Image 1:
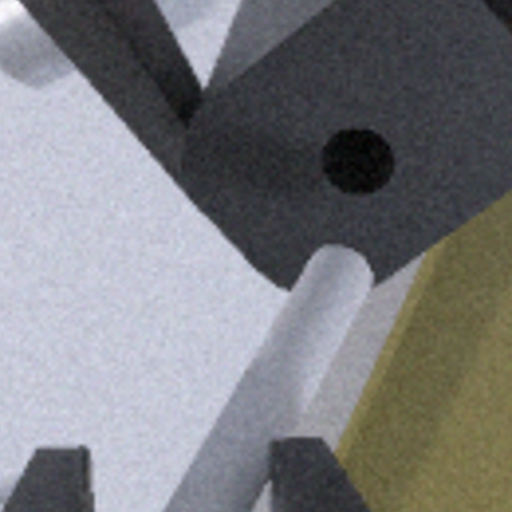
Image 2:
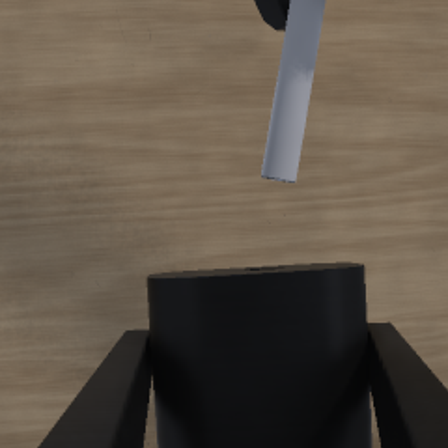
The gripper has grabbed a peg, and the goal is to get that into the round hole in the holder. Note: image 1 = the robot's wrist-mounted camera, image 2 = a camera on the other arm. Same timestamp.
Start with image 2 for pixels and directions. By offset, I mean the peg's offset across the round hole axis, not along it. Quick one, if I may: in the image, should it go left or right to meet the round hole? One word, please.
left
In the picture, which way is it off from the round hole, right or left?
right
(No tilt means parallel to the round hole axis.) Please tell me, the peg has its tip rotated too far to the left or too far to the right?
Too far to the left.
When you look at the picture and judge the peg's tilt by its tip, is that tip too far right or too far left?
The tip is too far left.
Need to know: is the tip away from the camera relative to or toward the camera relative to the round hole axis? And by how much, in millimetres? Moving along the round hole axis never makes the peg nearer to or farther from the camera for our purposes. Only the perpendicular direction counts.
away, 2.8 mm
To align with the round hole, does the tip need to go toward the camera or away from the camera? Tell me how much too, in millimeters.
toward, 2.8 mm
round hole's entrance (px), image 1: (357, 161)
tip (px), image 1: (341, 272)
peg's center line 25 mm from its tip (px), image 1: (226, 478)
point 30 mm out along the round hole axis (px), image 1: (317, 349)
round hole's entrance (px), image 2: (266, 268)
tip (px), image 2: (277, 180)
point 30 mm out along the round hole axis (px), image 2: (253, 47)
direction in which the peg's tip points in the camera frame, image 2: [-0.17, 0.98, 0.05]
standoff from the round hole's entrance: 11.9 mm
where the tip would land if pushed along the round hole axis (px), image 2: (282, 267)
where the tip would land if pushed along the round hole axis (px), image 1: (355, 203)
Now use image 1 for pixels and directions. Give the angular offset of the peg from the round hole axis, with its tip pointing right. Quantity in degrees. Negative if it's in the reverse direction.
10.1
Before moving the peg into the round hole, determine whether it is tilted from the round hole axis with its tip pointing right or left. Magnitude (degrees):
right, 10.1°
